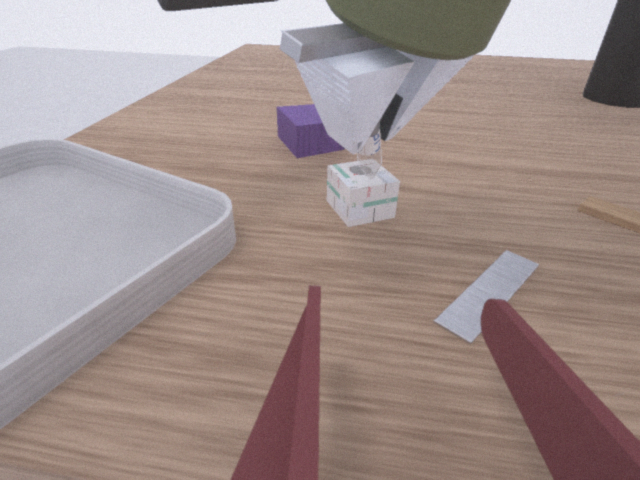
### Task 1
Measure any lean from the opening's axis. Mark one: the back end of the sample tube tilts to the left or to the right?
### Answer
left
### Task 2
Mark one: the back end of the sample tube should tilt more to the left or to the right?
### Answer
right
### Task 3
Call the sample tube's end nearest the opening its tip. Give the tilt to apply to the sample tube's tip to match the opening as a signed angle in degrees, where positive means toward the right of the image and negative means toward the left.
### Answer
-8°
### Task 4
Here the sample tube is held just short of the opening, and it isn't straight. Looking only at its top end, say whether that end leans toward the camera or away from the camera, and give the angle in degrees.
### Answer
Toward the camera, 20°
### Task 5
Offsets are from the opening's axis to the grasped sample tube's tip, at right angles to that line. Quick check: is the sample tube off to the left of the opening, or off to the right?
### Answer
It's off to the right.
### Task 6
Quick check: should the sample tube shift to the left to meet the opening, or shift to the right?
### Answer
It should shift to the left.
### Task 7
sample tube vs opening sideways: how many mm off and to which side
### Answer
6.5 mm, right
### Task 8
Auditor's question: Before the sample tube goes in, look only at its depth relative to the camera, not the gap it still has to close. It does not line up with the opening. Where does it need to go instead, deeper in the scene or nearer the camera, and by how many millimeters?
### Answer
Deeper in the scene, 16.2 mm
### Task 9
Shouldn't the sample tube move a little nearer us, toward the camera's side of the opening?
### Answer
No
